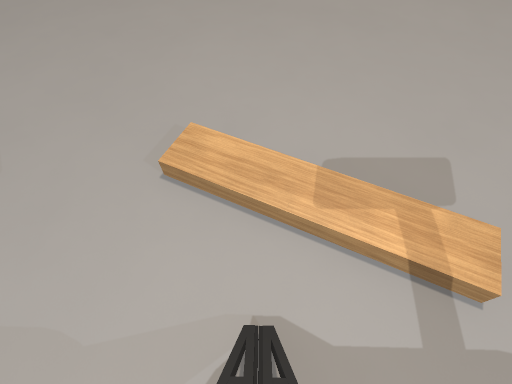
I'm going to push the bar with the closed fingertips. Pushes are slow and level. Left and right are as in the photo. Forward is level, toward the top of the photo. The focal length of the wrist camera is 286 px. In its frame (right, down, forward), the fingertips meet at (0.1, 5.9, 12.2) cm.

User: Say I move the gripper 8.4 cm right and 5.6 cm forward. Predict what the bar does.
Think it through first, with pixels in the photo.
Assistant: The push goes from (258, 329) to (414, 213).
In the photo, it goes mostly right.
The center of mass is at (313, 198).
The push's line passes below the center of mass.
Pushing right, below the center of mass, turns it counterclockwise.
Answer: It slides, and turns counterclockwise by about 20° (seen from above).

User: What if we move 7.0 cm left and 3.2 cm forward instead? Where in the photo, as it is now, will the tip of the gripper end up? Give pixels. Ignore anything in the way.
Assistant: (114, 258)
